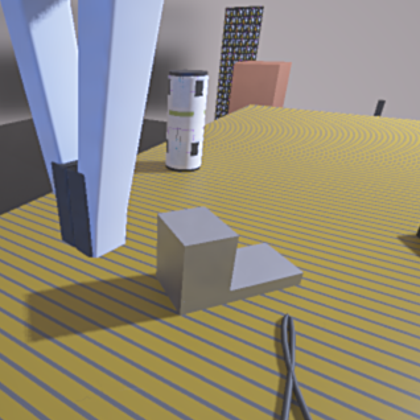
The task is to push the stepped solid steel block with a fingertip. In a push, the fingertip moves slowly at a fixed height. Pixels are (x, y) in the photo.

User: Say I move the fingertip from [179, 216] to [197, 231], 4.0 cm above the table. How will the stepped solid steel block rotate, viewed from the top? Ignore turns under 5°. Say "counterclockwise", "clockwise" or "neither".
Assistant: neither
